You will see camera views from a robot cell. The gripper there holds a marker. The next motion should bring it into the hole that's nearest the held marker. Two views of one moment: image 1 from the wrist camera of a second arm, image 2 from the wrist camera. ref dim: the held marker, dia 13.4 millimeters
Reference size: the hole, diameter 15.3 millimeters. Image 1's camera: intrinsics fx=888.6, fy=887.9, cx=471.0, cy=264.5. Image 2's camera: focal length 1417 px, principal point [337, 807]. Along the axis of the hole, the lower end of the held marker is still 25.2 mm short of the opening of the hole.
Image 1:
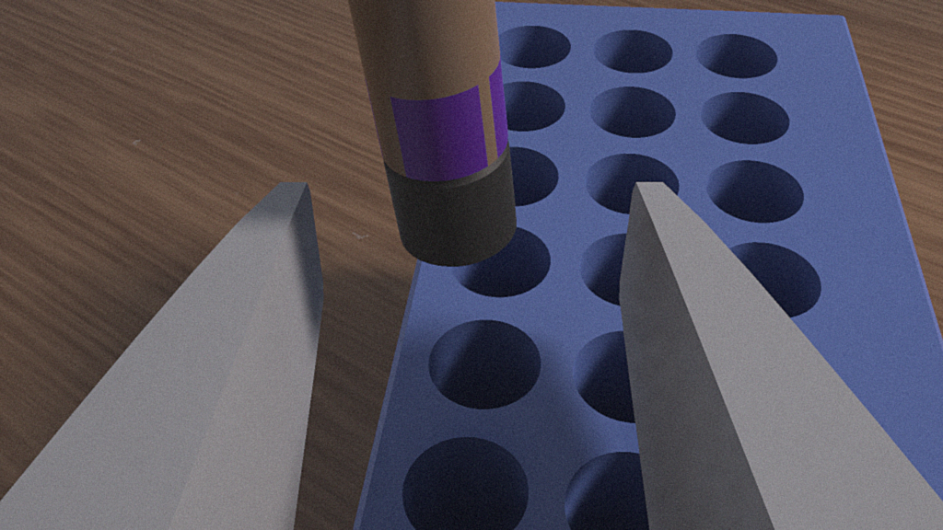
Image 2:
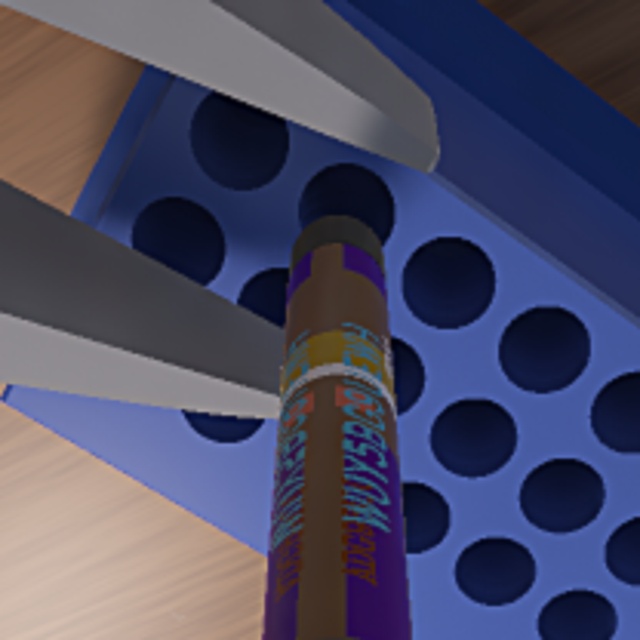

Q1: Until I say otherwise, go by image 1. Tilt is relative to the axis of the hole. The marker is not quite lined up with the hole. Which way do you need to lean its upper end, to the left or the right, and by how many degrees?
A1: To the right, 4.5°
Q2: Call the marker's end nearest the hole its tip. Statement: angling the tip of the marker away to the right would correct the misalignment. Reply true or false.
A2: false
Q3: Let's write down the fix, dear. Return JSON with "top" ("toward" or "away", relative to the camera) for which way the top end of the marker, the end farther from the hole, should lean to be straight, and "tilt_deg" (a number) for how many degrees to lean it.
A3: {"top": "toward", "tilt_deg": 2.9}
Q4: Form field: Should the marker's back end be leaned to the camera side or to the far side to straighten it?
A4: The back end should be leaned 2.9° to the camera side.
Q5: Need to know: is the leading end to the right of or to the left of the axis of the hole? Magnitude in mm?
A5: 2.5 mm left
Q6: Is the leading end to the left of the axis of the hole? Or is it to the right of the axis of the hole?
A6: left
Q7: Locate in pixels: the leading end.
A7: [459, 232]
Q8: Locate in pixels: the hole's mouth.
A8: [484, 362]
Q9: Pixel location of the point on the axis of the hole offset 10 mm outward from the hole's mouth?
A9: [483, 314]
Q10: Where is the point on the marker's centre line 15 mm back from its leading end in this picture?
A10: [441, 123]
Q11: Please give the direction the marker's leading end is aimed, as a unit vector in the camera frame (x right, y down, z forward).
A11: [0.11, 0.72, 0.68]
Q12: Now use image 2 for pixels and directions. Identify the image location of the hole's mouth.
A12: [346, 213]
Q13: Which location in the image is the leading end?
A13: [337, 261]
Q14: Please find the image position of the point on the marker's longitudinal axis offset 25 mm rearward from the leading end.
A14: [337, 328]
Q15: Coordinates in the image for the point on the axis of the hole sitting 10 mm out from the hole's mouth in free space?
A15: [342, 238]
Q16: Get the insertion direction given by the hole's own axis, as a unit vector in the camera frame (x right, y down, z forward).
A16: [0.08, -0.68, 0.73]
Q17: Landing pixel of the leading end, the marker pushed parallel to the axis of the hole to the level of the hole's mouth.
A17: [350, 197]
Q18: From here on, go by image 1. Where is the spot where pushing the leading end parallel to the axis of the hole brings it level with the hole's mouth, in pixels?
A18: [466, 366]
